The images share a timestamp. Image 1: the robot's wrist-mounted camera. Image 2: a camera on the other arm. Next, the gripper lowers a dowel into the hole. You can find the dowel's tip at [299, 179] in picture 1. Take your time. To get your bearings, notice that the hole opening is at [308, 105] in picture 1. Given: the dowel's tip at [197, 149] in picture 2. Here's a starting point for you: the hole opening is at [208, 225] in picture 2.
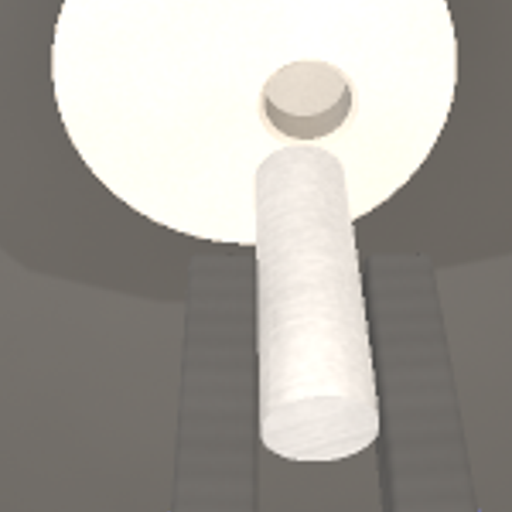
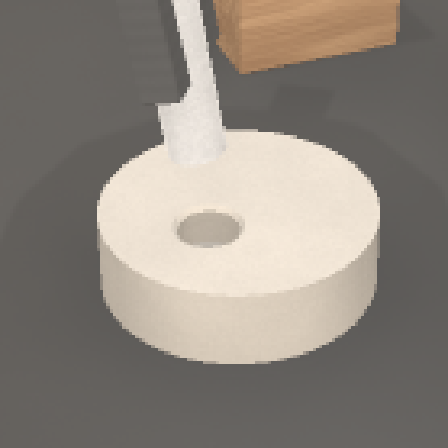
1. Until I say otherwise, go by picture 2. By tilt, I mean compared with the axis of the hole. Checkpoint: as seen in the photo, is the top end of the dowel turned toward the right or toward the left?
left

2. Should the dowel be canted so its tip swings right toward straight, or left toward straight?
Left

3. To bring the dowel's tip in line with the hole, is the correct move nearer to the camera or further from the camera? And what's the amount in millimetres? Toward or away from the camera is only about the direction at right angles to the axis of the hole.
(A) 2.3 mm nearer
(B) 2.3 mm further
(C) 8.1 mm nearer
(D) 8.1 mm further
A

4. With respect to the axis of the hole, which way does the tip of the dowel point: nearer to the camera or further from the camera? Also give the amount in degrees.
2 degrees nearer
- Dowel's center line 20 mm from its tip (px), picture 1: [310, 307]
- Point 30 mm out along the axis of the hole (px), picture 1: [326, 239]
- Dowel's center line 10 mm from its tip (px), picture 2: [186, 99]
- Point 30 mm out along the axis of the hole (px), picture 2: [205, 78]
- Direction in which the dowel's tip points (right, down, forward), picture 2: [0.11, 0.84, 0.53]
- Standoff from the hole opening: 14.5 mm
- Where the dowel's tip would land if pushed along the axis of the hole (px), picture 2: [199, 218]
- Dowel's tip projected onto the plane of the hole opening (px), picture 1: [294, 120]
